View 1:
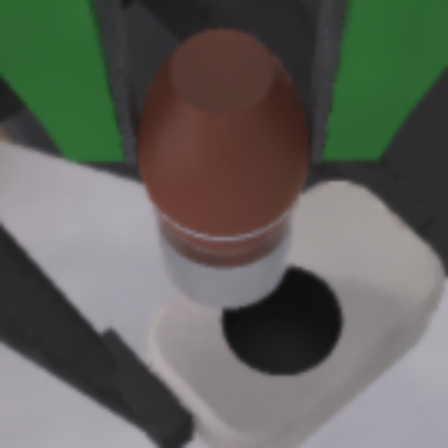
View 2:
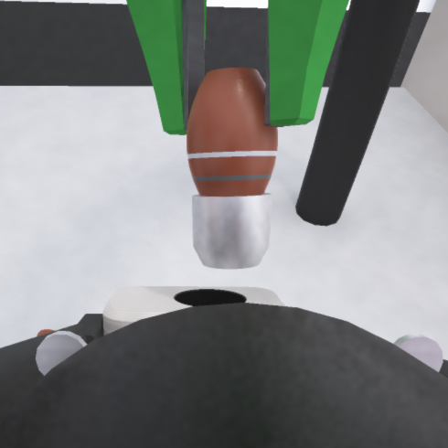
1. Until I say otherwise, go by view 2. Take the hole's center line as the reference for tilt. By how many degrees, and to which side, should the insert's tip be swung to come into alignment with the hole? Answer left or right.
2 degrees, left

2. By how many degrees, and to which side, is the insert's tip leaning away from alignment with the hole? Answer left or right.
2 degrees, right

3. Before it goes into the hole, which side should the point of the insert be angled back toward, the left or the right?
It should be angled back toward the left.

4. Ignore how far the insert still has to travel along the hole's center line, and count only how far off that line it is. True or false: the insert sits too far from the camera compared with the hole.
False

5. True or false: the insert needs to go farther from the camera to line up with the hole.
True

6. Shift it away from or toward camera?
Away

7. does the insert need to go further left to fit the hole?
yes

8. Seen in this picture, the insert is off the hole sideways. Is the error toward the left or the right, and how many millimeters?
Toward the right, 5.0 mm
